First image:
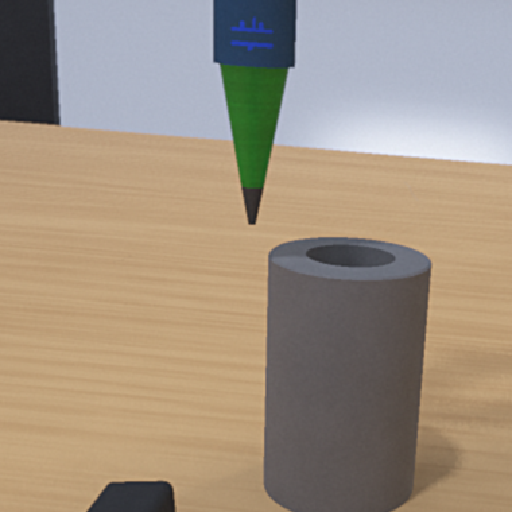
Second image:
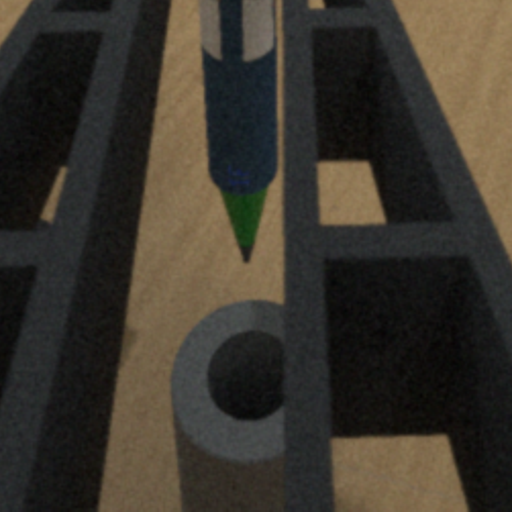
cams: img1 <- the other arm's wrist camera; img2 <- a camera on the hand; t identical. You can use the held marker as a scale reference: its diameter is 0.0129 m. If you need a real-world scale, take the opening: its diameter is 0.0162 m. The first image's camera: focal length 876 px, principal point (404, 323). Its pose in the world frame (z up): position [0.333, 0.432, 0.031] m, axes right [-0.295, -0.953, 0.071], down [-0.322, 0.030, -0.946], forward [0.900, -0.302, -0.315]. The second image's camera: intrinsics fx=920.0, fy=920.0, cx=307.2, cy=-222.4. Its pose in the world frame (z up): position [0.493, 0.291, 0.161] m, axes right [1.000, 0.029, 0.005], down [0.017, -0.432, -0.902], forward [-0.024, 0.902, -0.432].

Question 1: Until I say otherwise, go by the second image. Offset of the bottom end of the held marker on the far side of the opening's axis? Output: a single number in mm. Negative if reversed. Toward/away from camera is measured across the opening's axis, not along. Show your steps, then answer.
The second image: lower end at (246, 260), opening at (251, 373)
The first image: lower end at (251, 224), opening at (350, 255)
Let g be the gap along the axis, d the offset away from the second image's camera, and s the offset to the right in the second image
s ≈ -0.1 mm
In the second image it looks 18.6 mm out along the axis: 0.52 g + 0.85 d = 18.6
In the first image it looks 4.3 mm out along the axis: 0.97 g - 0.09 d + 0.23 s = 4.3
Solving: g = 6.1 mm, d = 18.1 mm
=> 18.1

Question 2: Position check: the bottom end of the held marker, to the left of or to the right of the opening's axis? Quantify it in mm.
left, 0.1 mm

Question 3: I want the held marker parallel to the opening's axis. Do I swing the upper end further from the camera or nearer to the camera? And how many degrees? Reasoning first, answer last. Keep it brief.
If it were straight, the held marker would be seen about 37° from end-on
It's seen about 37° from end-on
Its upper end leans 37 - 37 = 0°
=> 0 degrees
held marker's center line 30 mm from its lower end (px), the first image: (255, 36)
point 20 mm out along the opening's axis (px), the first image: (356, 142)
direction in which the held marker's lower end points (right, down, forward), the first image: [-0.07, 0.95, 0.32]
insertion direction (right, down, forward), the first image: [-0.07, 0.95, 0.32]
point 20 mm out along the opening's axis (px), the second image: (248, 301)
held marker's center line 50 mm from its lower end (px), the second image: (239, 64)
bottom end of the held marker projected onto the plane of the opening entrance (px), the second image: (247, 281)
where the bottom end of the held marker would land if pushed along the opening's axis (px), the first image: (251, 259)
